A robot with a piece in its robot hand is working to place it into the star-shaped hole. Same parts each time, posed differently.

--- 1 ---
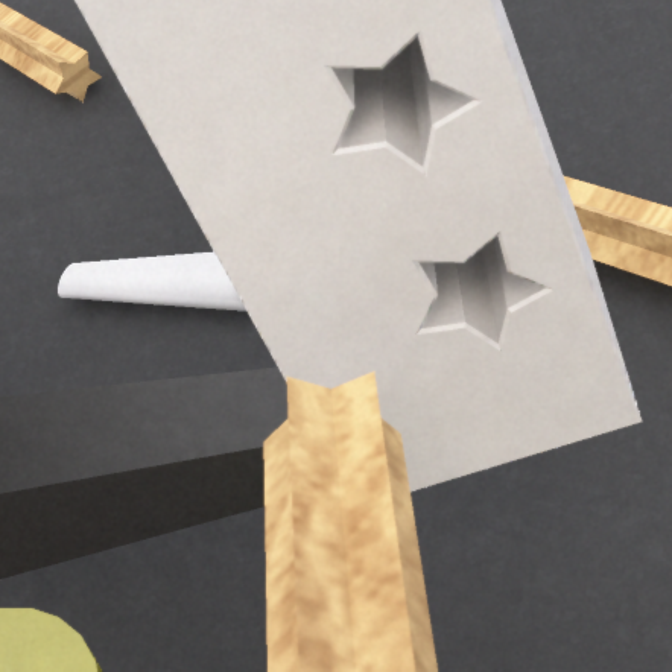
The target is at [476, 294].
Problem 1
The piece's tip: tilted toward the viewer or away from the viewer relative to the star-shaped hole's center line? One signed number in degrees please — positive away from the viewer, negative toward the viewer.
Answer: 1
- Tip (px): [332, 420]

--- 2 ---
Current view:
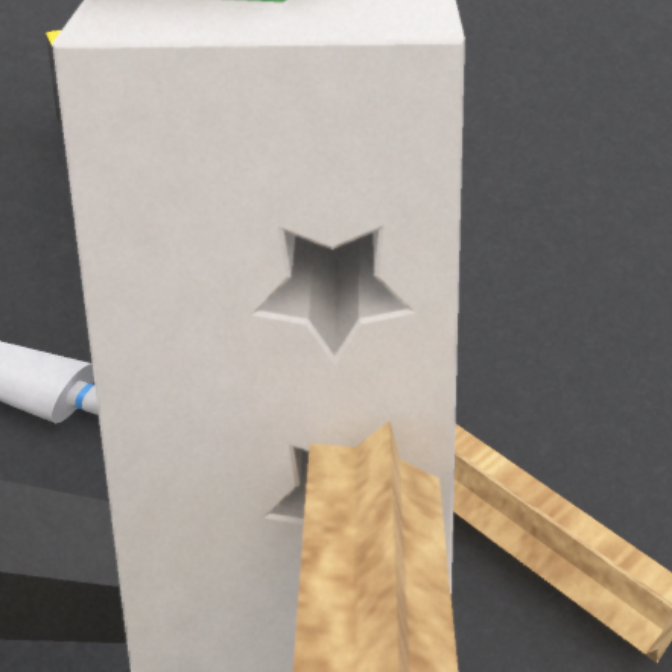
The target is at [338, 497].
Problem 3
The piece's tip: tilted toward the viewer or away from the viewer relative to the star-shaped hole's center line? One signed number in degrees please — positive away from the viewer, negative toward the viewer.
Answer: 4
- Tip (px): [368, 478]
